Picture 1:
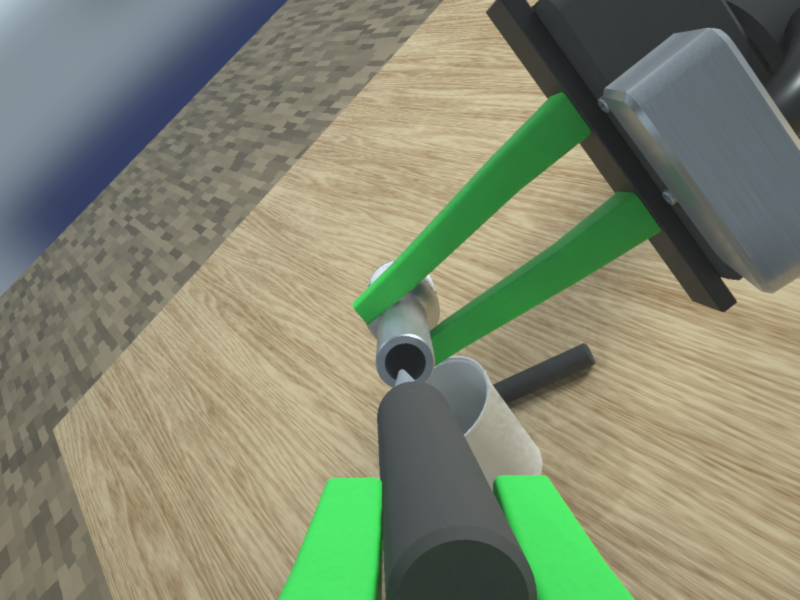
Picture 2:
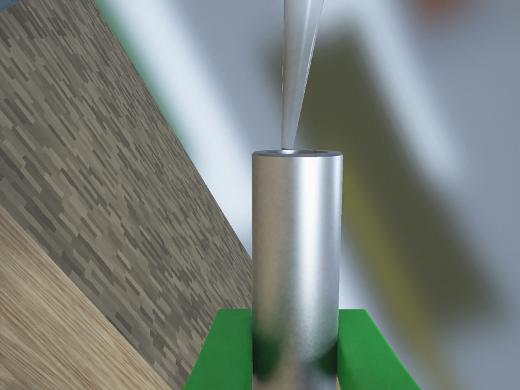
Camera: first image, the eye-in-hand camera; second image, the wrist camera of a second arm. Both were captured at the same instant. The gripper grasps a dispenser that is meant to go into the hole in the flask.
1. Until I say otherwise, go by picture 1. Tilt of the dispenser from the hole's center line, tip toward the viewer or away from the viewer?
Away
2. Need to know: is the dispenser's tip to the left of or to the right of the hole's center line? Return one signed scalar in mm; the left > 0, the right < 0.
1.0
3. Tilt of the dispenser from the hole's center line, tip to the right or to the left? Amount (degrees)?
Left, 2 degrees
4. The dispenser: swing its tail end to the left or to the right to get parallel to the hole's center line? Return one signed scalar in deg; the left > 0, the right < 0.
2
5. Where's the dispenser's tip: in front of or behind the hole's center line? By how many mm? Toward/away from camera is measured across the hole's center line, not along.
Behind, 2.8 mm
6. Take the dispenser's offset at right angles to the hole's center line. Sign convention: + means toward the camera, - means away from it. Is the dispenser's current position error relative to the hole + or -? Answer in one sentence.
The error is -.
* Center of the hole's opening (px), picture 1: [405, 362]
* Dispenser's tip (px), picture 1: [402, 373]
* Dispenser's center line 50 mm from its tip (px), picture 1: [414, 420]
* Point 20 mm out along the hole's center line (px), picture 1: [407, 389]
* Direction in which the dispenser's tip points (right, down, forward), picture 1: [-0.04, -0.08, 1.00]
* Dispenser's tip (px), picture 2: [286, 149]
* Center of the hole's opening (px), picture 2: [297, 151]
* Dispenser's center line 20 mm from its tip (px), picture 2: [299, 33]
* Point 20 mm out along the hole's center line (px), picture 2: [298, 33]
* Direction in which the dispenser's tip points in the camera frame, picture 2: [-0.09, 0.96, 0.28]
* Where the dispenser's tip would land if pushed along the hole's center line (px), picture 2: [286, 151]
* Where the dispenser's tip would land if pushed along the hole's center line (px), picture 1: [402, 373]
